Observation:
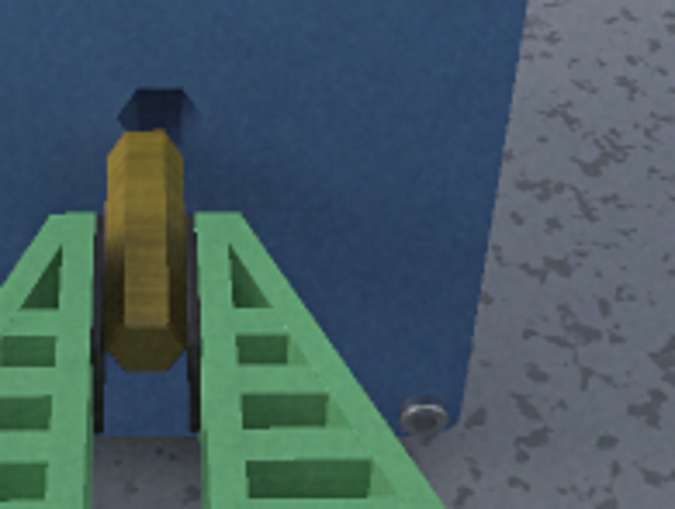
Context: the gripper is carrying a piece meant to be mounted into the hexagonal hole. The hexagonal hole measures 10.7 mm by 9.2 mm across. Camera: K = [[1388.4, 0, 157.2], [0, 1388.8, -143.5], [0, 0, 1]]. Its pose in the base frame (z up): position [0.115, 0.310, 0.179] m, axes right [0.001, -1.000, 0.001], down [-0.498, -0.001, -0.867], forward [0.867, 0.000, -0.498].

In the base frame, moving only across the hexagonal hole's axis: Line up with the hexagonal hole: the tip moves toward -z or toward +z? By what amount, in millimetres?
+z, 5.4 mm
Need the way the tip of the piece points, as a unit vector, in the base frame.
[1.00, 0.01, 0.00]
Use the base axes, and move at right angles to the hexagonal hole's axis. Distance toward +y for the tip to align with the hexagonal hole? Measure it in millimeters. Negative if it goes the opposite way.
-1.8
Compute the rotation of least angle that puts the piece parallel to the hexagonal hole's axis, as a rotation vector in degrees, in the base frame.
[0, 0, -1]
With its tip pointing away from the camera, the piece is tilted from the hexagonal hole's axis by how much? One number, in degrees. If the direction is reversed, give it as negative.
0
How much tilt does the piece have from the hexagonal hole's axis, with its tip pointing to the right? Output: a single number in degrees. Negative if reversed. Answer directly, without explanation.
-1
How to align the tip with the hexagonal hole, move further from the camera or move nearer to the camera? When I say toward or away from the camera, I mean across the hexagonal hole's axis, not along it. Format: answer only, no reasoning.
nearer
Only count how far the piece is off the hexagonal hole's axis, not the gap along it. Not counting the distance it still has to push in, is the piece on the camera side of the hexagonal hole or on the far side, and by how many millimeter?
On the far side, 5.4 mm.
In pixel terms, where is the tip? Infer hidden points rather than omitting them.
(145, 152)
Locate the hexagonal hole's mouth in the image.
(159, 118)
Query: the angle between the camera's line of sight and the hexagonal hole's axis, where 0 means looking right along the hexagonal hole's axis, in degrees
40°
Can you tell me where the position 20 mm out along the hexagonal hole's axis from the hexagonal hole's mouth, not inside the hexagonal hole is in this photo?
(160, 239)
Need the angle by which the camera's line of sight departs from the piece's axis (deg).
42°
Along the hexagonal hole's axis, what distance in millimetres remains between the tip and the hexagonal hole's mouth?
0.2 mm
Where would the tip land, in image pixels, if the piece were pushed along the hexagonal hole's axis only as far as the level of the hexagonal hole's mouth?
(145, 151)
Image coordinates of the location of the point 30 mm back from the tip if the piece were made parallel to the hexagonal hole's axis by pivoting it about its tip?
(142, 349)
